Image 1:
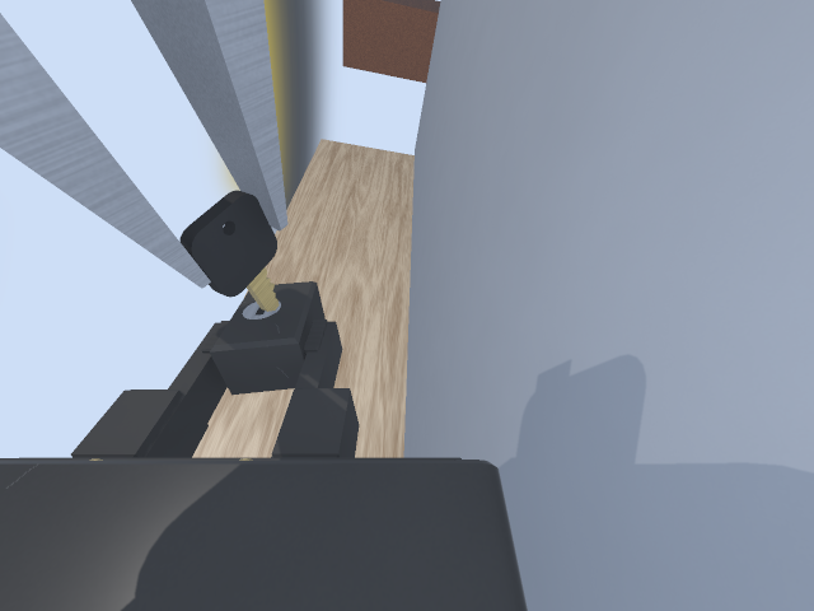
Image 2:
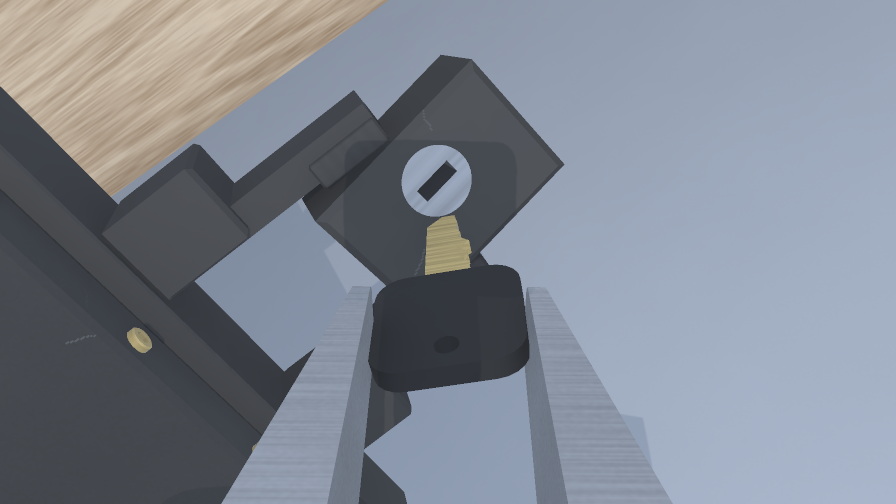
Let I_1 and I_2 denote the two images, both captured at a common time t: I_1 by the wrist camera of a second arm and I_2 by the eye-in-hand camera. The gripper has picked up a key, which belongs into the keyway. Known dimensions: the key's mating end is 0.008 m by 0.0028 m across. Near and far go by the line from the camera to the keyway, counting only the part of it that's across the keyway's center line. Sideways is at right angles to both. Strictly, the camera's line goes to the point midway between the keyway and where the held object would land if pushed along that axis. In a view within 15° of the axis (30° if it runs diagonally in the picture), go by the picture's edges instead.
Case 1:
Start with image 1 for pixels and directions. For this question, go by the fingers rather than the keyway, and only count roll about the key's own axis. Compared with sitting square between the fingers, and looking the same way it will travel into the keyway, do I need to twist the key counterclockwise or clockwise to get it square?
clockwise

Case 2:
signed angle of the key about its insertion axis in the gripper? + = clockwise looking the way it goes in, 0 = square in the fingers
-11.2°

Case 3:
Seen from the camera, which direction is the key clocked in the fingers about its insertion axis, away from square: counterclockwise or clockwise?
counterclockwise

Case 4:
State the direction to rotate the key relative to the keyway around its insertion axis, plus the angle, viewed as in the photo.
counterclockwise, 30.2°

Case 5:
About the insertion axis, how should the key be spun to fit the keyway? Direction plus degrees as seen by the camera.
CCW 30.2°

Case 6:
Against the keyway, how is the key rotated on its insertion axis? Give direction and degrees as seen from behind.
Clockwise 30.2°

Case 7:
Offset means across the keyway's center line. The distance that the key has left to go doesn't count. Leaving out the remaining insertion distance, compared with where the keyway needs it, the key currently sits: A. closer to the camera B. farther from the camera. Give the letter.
A

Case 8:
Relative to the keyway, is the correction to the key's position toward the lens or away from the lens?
Away from the lens

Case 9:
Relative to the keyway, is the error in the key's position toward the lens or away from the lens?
Toward the lens

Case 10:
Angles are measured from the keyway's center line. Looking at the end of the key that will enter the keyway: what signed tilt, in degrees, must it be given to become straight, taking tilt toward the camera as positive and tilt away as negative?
22.0°

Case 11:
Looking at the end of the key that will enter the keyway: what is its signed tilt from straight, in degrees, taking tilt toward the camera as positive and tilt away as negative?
-22.0°

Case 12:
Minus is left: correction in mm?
-4.3 mm

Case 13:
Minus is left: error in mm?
4.3 mm

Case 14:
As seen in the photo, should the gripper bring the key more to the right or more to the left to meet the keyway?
It should bring it more to the left.

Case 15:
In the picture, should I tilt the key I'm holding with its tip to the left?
Yes
